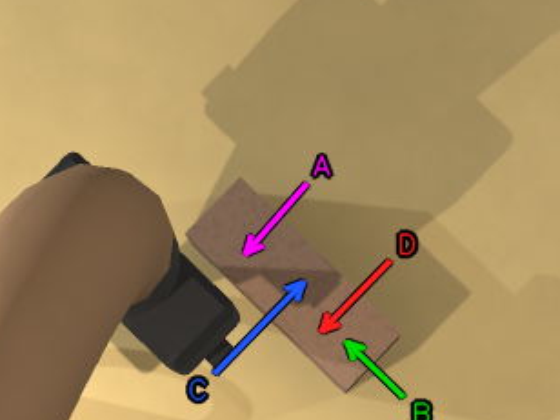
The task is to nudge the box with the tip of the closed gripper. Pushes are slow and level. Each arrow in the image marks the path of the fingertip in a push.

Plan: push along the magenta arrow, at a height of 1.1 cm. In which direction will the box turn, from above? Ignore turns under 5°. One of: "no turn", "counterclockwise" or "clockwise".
counterclockwise
